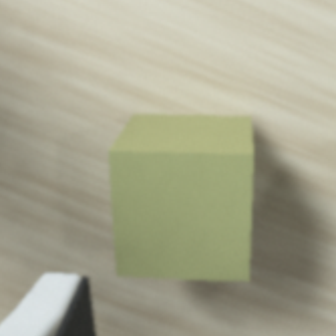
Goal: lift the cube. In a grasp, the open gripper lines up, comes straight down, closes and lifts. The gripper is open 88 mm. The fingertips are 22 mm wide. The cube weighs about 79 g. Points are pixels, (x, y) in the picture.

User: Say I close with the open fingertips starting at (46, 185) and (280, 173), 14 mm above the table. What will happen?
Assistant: It's held firmly, and lifts cleanly.
